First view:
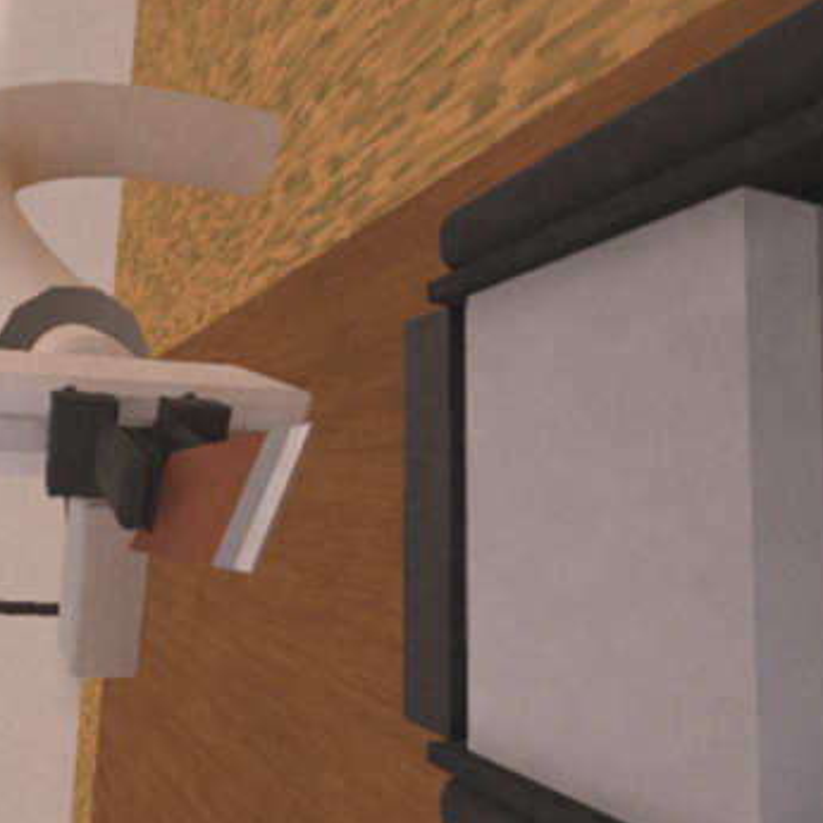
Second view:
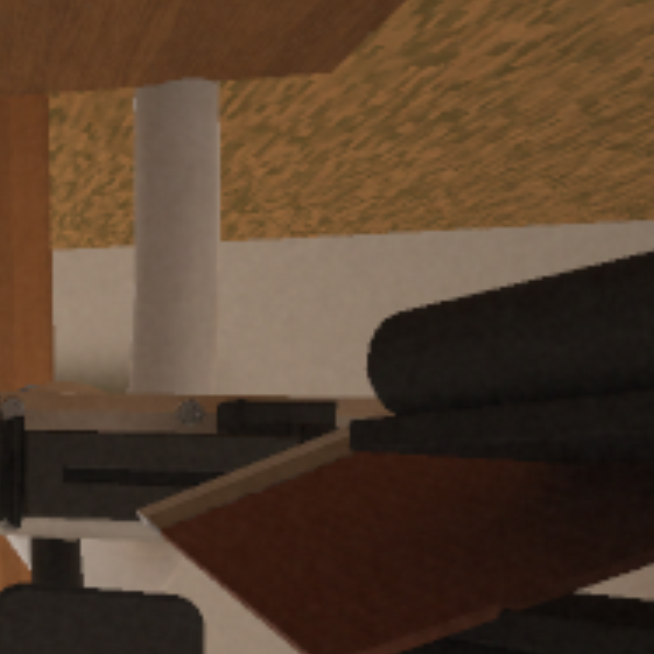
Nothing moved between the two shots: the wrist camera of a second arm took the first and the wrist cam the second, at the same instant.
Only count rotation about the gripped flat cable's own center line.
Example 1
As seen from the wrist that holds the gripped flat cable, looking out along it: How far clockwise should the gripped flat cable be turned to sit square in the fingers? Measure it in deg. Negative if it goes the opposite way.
25
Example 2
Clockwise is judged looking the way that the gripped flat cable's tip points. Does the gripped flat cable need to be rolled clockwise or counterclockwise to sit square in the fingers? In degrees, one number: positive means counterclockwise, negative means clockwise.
-25
